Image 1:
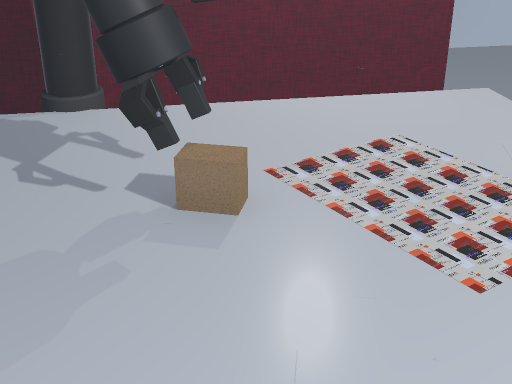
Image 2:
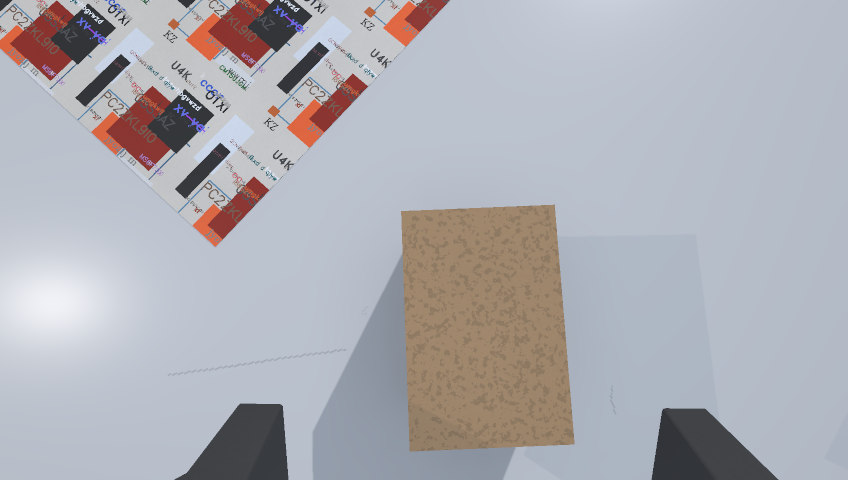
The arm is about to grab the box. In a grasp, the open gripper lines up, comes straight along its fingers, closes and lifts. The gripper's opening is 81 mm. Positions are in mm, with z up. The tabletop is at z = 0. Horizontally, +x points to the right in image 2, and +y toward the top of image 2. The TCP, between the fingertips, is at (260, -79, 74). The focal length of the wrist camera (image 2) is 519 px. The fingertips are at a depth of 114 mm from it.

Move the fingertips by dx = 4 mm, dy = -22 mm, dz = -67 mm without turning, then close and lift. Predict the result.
The fingers miss it, and close on air.

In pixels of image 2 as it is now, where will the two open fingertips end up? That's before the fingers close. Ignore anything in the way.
(347, 466) and (586, 469)

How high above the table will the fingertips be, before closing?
7 mm

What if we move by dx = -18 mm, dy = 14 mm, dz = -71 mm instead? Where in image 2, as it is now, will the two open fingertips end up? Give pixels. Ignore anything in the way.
(290, 359) and (516, 362)

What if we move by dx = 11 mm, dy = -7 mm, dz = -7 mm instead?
(340, 469) and (691, 473)
